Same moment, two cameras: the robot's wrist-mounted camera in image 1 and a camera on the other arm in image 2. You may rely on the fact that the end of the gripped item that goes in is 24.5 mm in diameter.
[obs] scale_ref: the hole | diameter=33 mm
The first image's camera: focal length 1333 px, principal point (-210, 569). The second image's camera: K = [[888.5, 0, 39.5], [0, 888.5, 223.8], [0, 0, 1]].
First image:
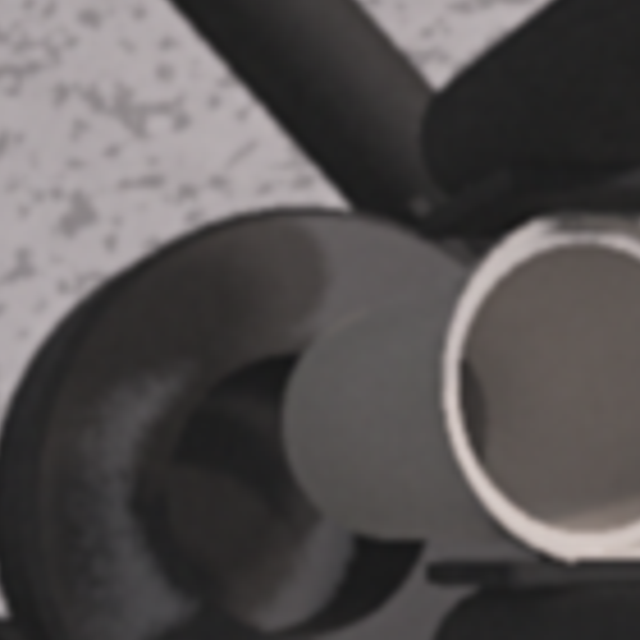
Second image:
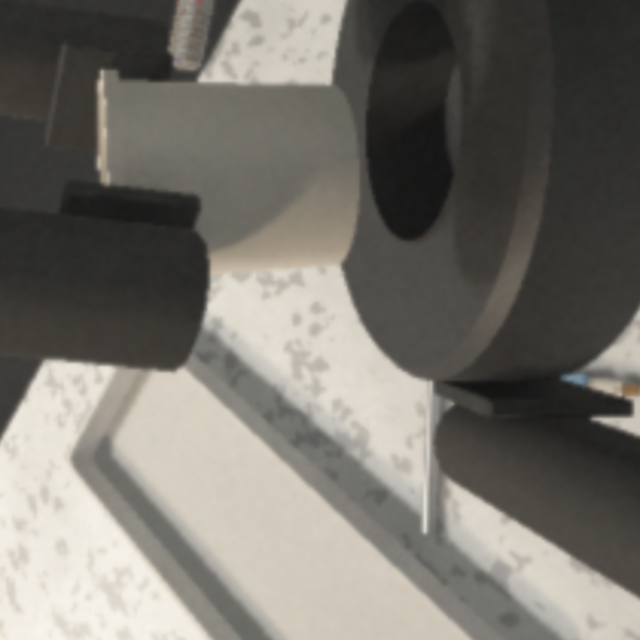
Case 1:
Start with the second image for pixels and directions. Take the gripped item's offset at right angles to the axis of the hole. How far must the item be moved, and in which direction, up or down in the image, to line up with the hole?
7 mm up
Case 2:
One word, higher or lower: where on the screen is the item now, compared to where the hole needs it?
lower
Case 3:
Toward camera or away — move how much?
3 mm away from the camera.
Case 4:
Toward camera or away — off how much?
3 mm toward the camera.
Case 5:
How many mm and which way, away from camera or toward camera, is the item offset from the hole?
3 mm toward the camera.
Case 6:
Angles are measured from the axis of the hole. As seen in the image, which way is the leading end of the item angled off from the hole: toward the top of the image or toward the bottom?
top
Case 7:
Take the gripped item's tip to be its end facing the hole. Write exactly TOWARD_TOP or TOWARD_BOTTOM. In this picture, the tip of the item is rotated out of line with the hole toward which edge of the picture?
TOWARD_TOP
